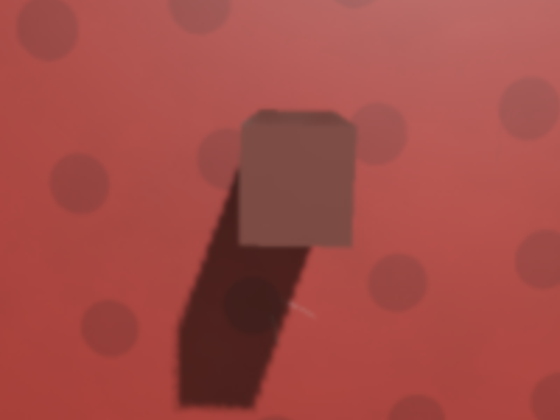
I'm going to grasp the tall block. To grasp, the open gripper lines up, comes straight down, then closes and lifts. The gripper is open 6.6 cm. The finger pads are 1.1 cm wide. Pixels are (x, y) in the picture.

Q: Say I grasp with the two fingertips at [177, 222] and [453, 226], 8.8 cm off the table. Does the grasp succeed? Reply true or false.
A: true
